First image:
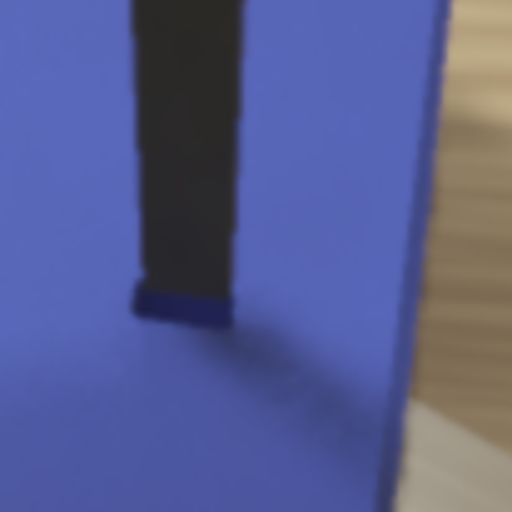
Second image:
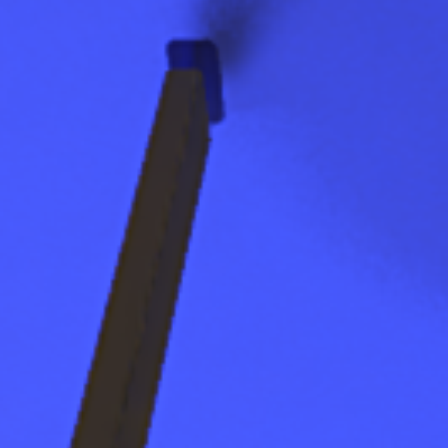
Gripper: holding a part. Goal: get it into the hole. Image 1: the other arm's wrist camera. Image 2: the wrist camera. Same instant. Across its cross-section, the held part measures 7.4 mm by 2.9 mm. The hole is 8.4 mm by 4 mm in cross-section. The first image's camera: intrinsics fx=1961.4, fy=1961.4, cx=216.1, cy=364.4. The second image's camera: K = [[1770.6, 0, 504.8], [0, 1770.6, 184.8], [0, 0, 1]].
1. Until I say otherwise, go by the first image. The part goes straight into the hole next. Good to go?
Yes. It's lined up and straight, so guide it straight in.

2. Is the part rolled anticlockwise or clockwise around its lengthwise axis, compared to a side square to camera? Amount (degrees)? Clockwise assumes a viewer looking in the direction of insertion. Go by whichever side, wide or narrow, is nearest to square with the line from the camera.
9 degrees clockwise
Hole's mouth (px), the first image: (183, 303)
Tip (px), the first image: (188, 280)
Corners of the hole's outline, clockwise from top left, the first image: (136, 275), (237, 289), (230, 331), (128, 317)
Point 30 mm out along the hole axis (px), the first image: (182, 89)
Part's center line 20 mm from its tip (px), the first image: (188, 139)
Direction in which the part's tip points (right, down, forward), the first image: [-0.01, 0.46, 0.89]
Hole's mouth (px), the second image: (196, 82)
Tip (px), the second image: (188, 107)
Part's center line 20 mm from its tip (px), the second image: (148, 280)
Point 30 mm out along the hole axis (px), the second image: (135, 346)
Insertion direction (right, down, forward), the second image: [0.00, -0.63, 0.78]
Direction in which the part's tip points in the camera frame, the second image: [0.00, -0.63, 0.78]
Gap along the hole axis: 3.9 mm
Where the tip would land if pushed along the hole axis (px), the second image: (195, 78)
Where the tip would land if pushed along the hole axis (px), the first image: (188, 303)
